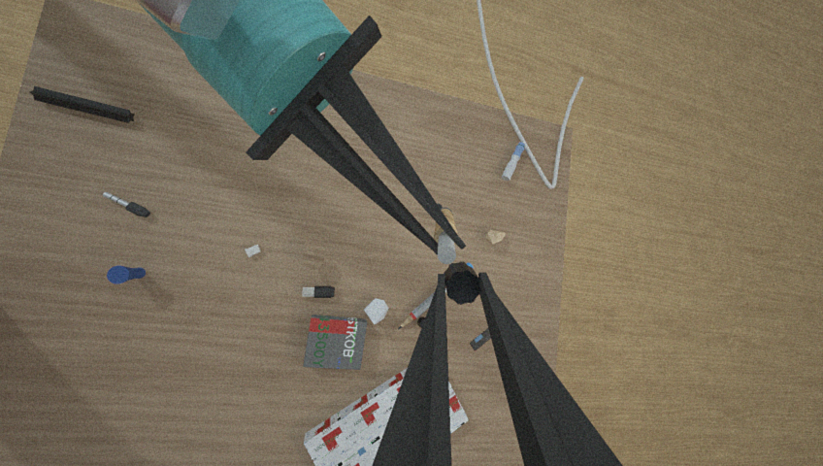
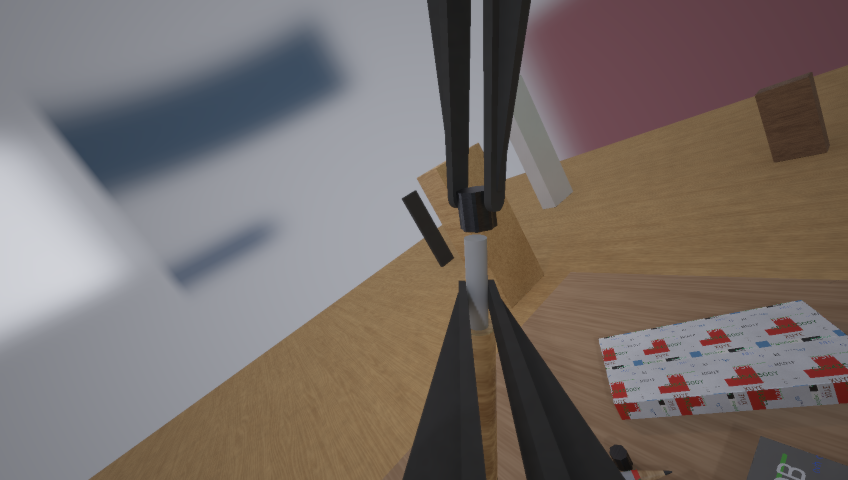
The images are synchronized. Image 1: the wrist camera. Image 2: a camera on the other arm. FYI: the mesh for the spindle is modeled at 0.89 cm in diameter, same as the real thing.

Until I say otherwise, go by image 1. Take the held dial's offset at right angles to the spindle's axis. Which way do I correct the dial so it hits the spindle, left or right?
left

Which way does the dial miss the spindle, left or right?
right

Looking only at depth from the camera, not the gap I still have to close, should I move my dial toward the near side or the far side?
Toward the near side.

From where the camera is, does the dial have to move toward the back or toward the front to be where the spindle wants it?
front

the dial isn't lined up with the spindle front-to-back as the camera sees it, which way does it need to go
forward, toward the camera

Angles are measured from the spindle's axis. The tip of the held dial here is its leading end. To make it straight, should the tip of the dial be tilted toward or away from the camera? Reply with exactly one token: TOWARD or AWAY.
TOWARD

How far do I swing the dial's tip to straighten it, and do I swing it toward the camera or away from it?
2.7°, toward the camera

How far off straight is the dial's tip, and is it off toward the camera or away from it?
2.7°, away from the camera

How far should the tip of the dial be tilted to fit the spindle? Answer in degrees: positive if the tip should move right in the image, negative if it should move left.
+3.7°

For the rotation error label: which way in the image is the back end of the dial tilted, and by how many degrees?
Right, 3.7°

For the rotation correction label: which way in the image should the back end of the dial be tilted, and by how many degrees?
Left, 3.7°
